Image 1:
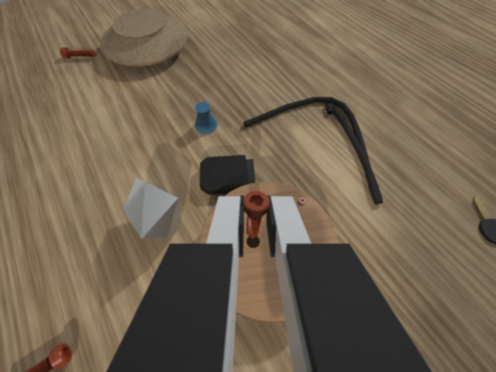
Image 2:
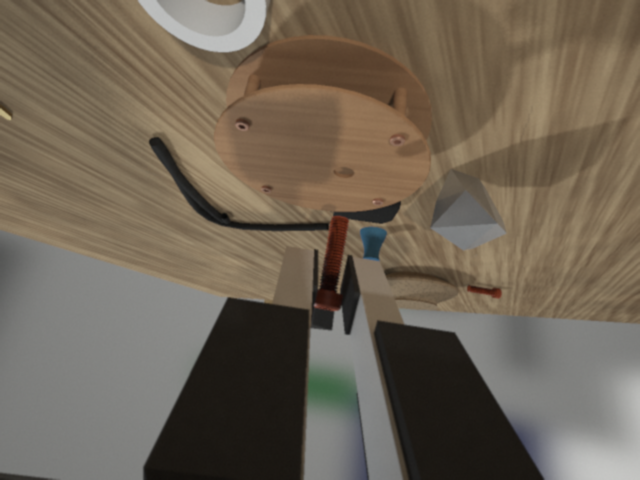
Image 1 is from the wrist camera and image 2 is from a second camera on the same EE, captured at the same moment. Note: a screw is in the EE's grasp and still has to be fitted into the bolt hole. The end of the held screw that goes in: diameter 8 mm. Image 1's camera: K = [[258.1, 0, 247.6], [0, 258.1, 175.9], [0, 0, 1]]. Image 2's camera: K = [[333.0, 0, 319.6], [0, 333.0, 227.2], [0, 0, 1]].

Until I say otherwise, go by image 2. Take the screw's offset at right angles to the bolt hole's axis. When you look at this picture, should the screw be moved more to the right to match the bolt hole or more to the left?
left
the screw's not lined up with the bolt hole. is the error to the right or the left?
to the right
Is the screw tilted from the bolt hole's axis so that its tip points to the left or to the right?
right
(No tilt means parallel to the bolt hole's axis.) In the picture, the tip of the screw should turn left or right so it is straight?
left
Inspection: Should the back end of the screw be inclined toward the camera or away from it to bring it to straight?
The back end should be inclined 4° toward the camera.
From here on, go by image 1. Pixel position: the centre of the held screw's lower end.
[252, 231]
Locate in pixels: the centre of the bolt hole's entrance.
[253, 241]
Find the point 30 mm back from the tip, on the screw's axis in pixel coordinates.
[255, 207]
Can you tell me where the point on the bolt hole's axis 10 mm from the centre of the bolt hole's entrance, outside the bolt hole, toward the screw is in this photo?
[253, 236]
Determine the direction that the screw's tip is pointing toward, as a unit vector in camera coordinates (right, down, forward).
[-0.04, 0.57, 0.82]
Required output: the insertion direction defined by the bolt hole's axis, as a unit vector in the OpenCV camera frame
[0.00, 0.51, 0.86]
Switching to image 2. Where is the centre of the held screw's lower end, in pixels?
[340, 219]
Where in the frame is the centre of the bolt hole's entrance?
[344, 172]
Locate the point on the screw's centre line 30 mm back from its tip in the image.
[328, 289]
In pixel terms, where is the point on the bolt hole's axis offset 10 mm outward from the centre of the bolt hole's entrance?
[341, 192]
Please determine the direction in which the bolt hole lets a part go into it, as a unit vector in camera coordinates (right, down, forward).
[0.14, -0.92, 0.36]
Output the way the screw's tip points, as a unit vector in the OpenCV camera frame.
[0.18, -0.94, 0.29]
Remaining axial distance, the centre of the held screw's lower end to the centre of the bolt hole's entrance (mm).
23 mm
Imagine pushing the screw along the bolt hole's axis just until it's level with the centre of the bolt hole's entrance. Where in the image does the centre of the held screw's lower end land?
[346, 171]
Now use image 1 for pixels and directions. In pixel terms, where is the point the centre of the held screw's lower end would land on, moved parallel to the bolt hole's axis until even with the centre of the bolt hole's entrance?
[252, 242]
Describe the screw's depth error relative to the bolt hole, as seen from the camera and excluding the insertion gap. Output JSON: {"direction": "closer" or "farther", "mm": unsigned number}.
{"direction": "closer", "mm": 1}
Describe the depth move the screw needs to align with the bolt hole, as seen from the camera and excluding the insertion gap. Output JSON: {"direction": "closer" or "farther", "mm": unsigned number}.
{"direction": "farther", "mm": 1}
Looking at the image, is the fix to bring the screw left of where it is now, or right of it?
The fix is to bring it right.
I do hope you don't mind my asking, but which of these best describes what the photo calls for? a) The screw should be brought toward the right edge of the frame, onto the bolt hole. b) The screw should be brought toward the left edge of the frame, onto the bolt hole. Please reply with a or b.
a
